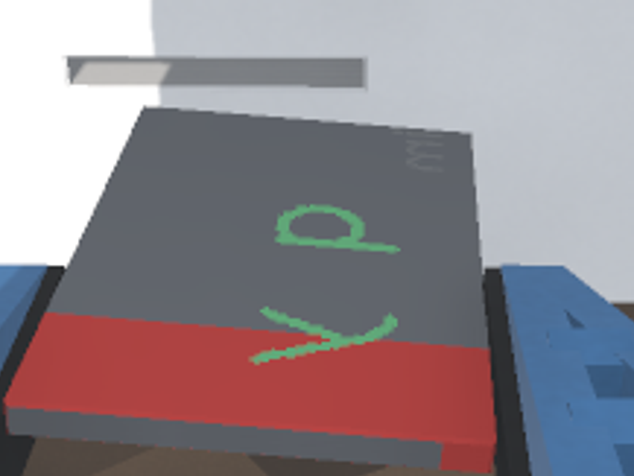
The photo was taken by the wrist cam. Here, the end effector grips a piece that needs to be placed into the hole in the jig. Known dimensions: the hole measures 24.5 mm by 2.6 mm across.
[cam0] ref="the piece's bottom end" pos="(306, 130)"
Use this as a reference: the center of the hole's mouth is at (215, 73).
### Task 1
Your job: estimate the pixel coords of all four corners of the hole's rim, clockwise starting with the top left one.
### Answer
(65, 58), (363, 60), (364, 88), (69, 86)
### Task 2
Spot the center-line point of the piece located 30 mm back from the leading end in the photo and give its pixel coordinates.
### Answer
(254, 411)
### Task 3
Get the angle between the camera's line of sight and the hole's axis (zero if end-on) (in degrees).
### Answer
27°
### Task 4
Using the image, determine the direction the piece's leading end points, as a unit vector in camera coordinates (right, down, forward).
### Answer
[0.03, -0.40, 0.92]
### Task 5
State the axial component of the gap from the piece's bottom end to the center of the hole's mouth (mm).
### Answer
11 mm
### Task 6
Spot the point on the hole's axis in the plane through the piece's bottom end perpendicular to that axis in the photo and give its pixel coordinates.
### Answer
(193, 137)
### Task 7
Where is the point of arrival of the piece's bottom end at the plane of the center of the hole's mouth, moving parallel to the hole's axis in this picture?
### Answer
(316, 67)
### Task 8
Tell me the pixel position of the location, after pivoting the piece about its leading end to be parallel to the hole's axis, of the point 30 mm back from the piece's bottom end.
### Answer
(261, 412)
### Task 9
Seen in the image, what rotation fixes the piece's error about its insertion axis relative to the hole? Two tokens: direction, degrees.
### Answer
anticlockwise 5
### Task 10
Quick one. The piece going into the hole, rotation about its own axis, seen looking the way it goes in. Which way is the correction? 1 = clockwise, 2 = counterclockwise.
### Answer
2
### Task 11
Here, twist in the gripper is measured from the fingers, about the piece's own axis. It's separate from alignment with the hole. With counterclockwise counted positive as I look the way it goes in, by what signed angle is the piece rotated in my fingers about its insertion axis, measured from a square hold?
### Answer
-5°
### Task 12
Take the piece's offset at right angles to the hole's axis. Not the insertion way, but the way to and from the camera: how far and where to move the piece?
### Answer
3 mm farther from the camera
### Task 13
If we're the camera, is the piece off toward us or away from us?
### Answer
toward us
